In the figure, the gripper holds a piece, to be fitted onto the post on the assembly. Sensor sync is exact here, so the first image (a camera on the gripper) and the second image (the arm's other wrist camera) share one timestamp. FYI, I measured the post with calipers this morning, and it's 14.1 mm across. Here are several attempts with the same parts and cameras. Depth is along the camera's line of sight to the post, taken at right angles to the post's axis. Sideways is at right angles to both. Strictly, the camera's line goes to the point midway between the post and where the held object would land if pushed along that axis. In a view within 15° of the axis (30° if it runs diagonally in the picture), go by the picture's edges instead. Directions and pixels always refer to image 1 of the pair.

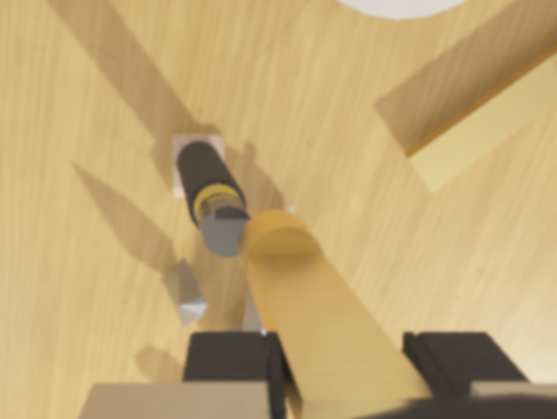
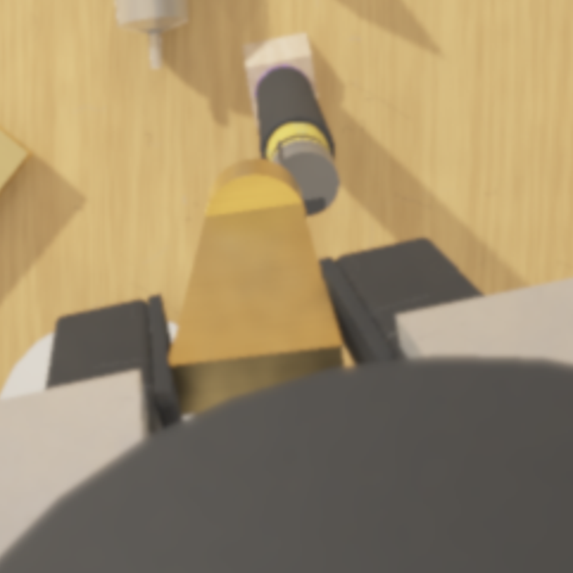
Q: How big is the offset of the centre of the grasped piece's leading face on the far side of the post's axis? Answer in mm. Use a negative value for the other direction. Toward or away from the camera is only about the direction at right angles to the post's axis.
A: 5.6

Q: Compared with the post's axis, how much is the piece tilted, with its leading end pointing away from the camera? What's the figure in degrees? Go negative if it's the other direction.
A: -2
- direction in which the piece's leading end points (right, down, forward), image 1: [-0.12, -0.36, 0.93]

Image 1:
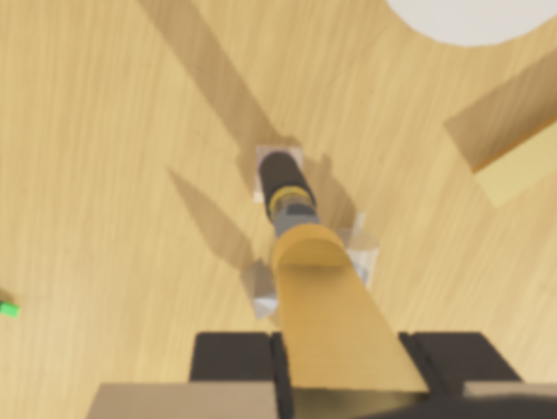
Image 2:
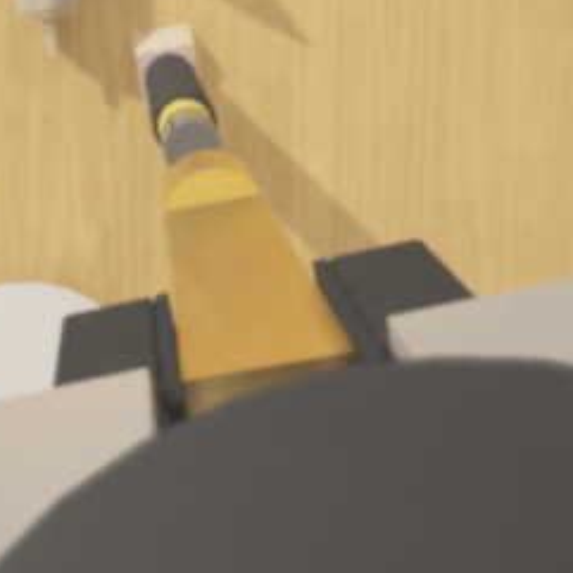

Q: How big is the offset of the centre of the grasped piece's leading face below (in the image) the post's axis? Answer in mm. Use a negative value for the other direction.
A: 0.0

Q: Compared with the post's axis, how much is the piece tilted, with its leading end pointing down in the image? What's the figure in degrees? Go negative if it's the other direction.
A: 0
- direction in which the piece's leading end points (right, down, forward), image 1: [0.00, -0.30, 0.95]

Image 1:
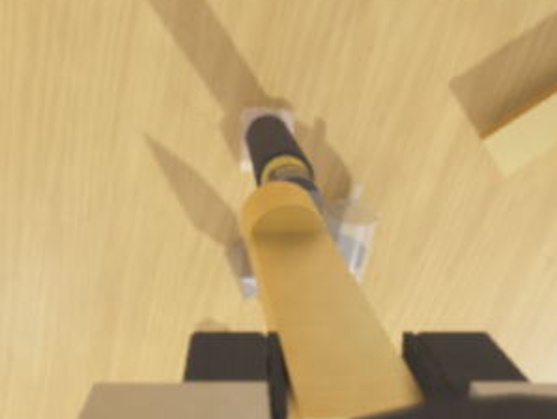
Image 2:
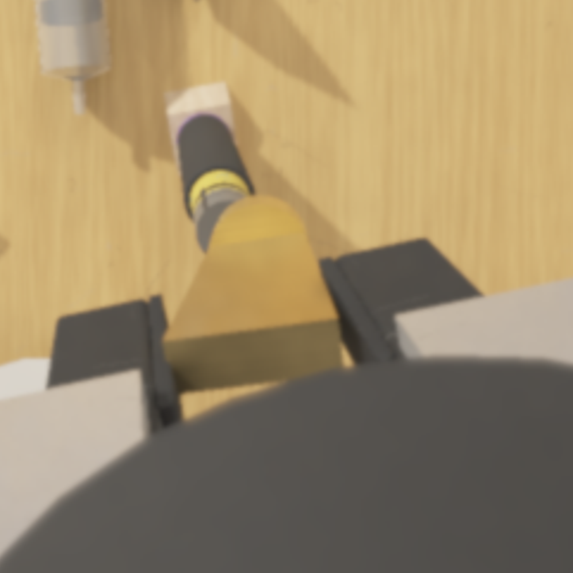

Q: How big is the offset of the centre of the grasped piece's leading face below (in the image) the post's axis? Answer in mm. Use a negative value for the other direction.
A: 0.4

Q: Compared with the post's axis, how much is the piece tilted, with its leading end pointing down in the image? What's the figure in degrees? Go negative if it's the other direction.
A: -8
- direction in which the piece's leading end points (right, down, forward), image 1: [-0.12, -0.47, 0.87]

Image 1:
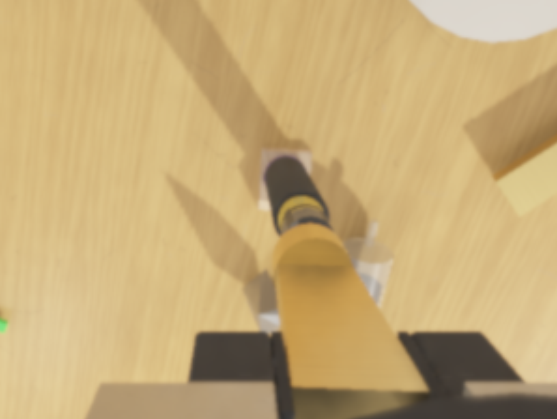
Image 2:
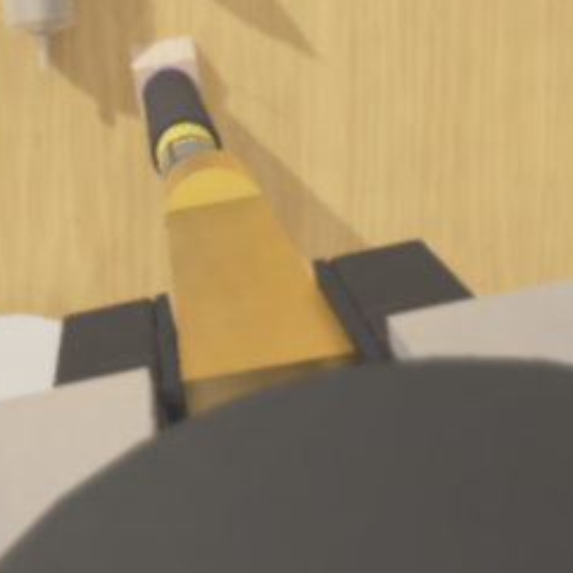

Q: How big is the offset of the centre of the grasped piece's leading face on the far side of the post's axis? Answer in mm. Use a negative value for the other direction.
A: 0.6

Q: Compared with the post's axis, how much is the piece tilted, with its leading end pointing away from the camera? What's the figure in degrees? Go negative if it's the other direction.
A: 0
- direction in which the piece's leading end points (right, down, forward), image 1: [0.00, -0.30, 0.95]
